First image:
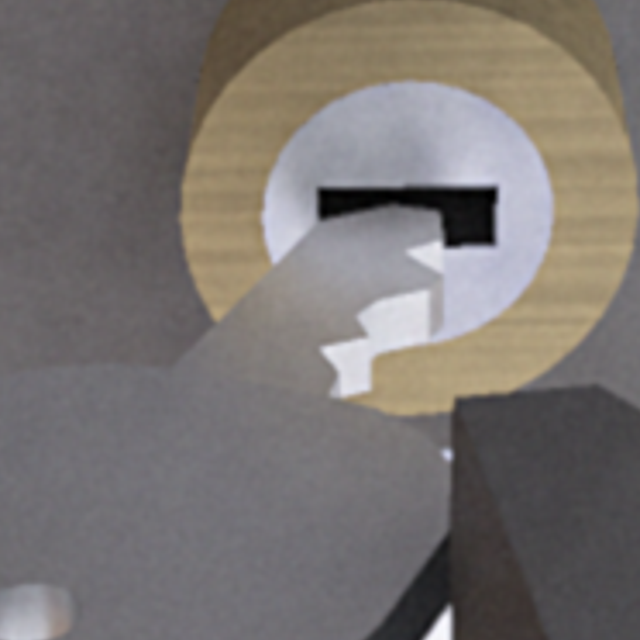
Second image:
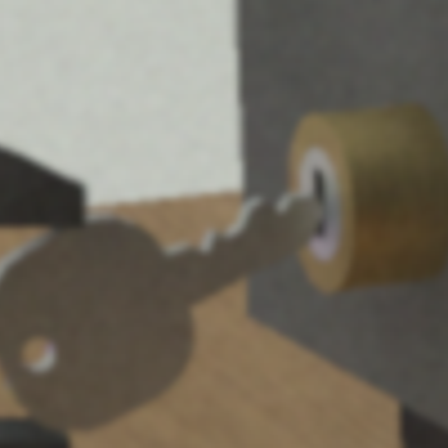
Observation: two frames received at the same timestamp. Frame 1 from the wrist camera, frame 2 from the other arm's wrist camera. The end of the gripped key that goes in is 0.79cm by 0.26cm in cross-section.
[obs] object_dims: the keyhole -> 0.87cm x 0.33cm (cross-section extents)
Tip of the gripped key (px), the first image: [415, 233]
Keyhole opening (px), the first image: [407, 217]
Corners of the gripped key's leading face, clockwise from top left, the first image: [392, 205], [438, 212], [438, 261], [392, 254]
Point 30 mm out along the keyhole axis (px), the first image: [411, 556]
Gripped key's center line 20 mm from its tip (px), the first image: [247, 418]
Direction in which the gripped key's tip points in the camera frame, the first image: [0.45, -0.50, 0.74]
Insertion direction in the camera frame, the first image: [0.10, -0.56, 0.82]
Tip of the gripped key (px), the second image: [316, 202]
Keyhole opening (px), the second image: [319, 204]
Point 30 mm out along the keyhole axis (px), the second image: [87, 232]
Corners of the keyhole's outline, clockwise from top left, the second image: [313, 167], [323, 171], [325, 241], [316, 236]
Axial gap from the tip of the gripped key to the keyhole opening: 0.6 mm
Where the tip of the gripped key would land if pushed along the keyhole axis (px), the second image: [321, 201]
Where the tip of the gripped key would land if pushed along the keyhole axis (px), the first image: [415, 228]
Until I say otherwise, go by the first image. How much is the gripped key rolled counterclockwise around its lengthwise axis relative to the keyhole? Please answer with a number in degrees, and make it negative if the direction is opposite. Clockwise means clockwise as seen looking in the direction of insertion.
1
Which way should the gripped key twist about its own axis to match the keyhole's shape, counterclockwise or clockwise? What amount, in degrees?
1° clockwise
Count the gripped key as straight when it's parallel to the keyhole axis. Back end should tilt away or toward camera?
away
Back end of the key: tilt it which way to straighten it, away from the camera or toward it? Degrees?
Away from the camera, 2°
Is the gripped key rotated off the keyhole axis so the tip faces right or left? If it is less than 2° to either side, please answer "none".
Right
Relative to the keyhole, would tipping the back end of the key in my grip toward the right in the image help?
Yes
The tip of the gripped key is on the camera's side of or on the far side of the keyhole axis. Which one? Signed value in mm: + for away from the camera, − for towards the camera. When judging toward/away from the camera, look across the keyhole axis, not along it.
0.6
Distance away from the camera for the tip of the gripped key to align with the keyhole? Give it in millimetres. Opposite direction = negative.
-0.6
